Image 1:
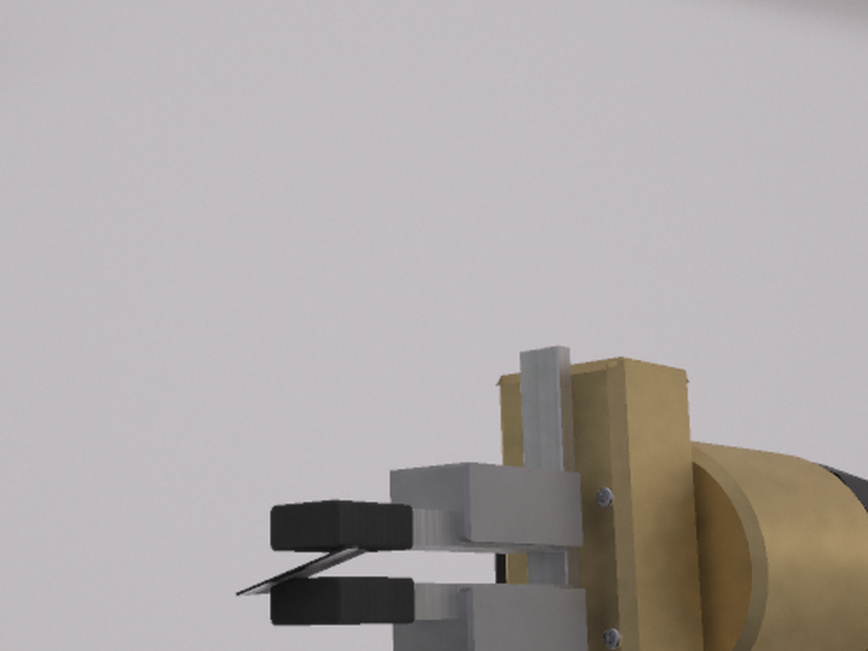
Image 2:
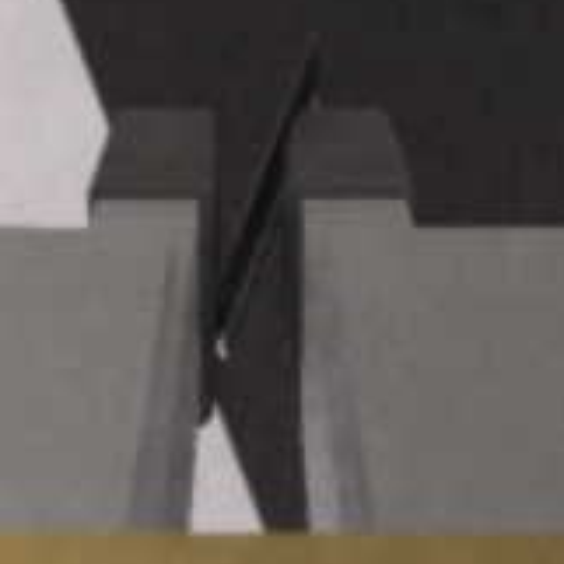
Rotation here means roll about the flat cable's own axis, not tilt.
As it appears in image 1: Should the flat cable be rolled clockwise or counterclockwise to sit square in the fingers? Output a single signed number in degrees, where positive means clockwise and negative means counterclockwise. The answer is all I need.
+21
